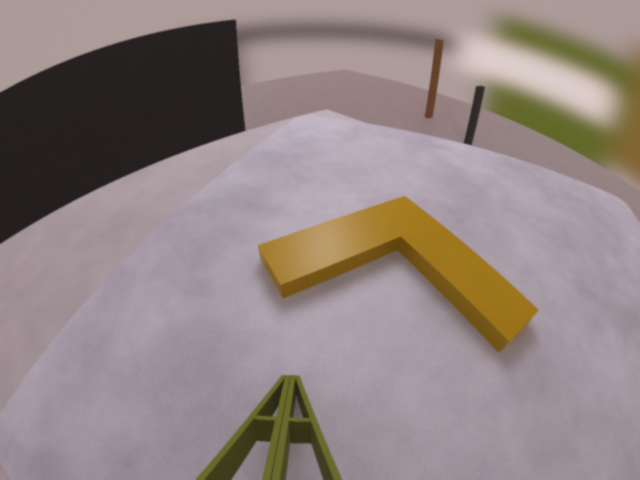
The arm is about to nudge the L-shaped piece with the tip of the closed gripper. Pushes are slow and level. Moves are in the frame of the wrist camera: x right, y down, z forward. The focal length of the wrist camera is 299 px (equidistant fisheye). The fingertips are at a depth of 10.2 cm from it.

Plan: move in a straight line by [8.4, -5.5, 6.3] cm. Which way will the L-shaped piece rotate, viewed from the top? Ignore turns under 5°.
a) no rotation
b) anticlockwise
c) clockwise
b
